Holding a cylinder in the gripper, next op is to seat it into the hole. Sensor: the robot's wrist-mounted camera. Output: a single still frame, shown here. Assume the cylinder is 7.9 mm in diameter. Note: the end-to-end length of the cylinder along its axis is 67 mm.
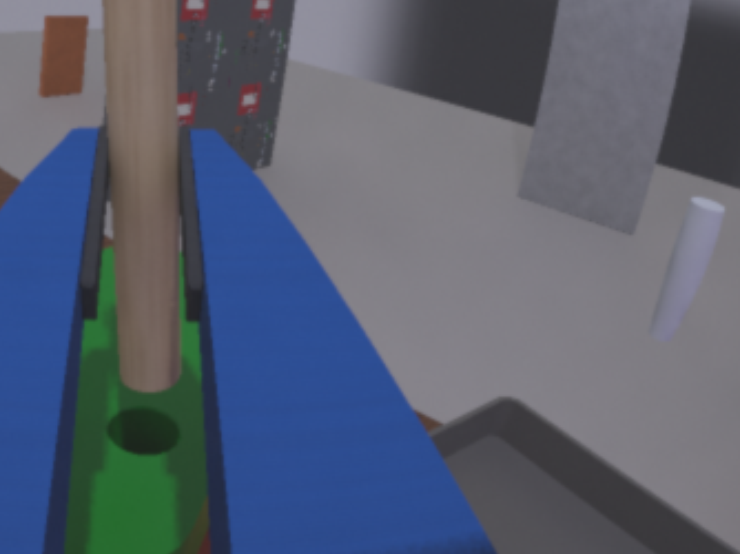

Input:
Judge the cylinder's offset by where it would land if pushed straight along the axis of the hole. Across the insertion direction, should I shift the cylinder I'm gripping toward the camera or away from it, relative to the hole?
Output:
I should shift it away from the camera.

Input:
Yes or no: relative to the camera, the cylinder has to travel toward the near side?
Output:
No

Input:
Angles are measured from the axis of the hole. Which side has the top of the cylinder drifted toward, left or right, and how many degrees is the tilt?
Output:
Left, 8°

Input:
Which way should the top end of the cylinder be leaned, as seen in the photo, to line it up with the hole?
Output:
Right

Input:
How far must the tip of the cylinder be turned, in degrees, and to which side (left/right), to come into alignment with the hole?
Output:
8 degrees, left
